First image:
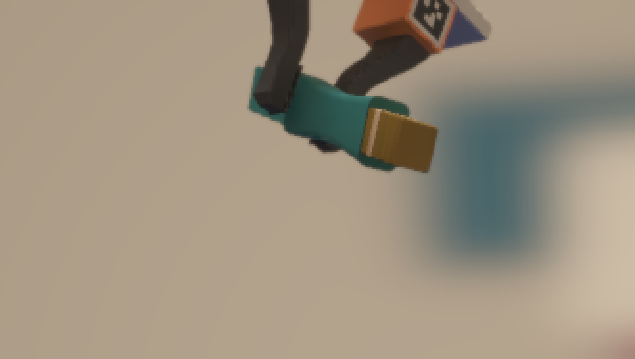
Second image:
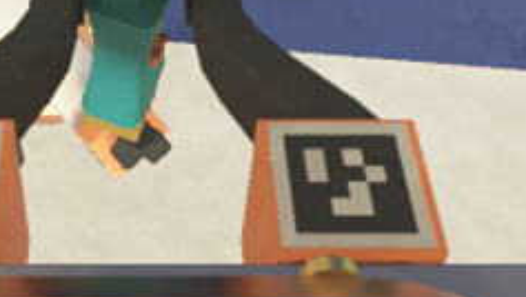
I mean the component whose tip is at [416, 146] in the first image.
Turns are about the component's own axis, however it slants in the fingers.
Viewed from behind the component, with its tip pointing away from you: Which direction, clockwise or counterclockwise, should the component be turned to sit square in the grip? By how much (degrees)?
Counterclockwise, 21 degrees
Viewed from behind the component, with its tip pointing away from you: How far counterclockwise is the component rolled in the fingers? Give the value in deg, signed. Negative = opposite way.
-21
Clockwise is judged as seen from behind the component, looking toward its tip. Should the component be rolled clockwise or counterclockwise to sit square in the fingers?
Counterclockwise
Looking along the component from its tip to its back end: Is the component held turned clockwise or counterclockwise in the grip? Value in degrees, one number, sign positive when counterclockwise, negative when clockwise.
+21
